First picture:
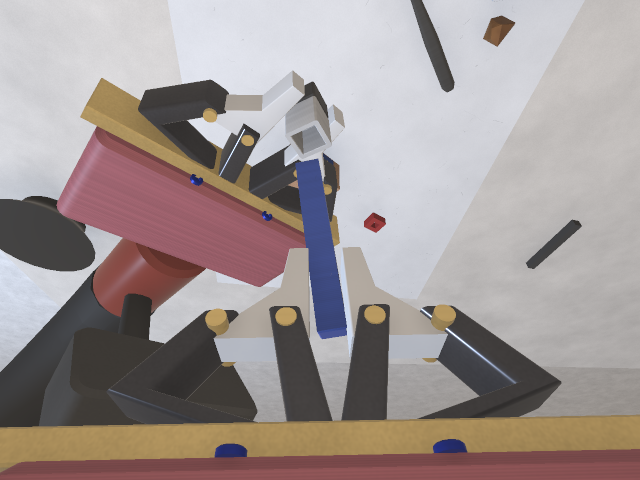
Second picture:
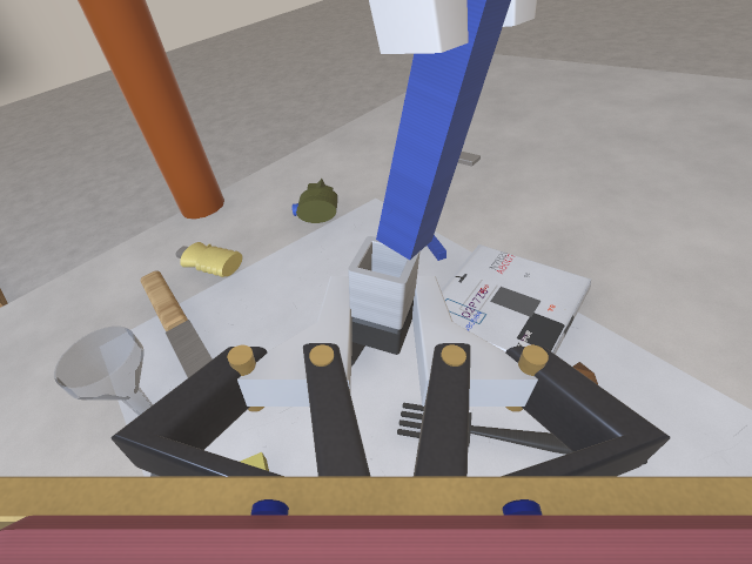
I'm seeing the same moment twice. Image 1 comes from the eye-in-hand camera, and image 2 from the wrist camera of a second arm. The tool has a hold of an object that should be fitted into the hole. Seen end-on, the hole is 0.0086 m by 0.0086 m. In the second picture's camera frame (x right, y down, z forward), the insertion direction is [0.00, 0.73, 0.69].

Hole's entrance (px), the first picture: [308, 140]
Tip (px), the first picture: [308, 167]
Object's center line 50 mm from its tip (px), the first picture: [330, 314]
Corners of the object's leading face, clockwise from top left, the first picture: [296, 162], [317, 158], [319, 171], [300, 175]
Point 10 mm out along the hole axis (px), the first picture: [310, 161]
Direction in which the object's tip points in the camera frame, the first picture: [-0.12, -0.86, 0.49]
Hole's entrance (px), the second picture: [385, 258]
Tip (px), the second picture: [403, 241]
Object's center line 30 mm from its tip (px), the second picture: [449, 73]
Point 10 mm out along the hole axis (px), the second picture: [387, 217]
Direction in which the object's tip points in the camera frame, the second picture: [-0.14, 0.69, 0.71]
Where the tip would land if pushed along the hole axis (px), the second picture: [401, 271]
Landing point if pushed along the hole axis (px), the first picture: [307, 152]

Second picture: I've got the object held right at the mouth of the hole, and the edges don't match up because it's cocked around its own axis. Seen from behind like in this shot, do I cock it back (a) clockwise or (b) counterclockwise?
b

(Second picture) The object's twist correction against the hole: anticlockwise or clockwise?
The twist correction is anticlockwise.

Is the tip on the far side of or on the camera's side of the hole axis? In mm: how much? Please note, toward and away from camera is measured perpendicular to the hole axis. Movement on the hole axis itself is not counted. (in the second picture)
Camera's side, 4 mm

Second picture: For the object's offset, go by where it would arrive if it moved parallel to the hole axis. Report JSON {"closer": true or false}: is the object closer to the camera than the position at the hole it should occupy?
{"closer": true}

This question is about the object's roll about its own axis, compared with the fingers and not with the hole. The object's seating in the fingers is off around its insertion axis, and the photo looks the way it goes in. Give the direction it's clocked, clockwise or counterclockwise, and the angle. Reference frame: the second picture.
counterclockwise, 9°

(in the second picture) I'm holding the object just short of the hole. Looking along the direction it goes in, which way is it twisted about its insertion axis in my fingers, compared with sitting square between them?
Counterclockwise

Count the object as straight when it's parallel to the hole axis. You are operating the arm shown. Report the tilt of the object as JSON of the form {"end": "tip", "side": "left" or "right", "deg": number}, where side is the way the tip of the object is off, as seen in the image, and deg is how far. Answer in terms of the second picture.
{"end": "tip", "side": "left", "deg": 8}

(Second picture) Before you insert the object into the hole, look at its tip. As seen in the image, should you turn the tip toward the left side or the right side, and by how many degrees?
The right side, 8 degrees

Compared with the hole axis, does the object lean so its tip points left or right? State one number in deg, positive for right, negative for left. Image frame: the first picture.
-4

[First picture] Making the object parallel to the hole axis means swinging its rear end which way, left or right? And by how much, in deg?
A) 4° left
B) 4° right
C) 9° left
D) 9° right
A
